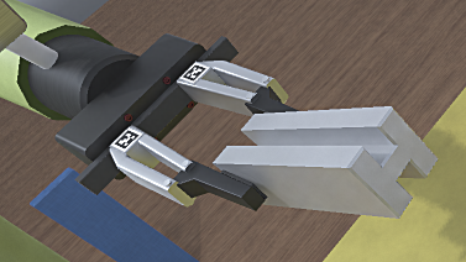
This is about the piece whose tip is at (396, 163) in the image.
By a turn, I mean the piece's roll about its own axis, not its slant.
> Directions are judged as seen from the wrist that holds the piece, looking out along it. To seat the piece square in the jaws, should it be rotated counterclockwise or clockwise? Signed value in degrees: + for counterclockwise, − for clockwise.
+0.5
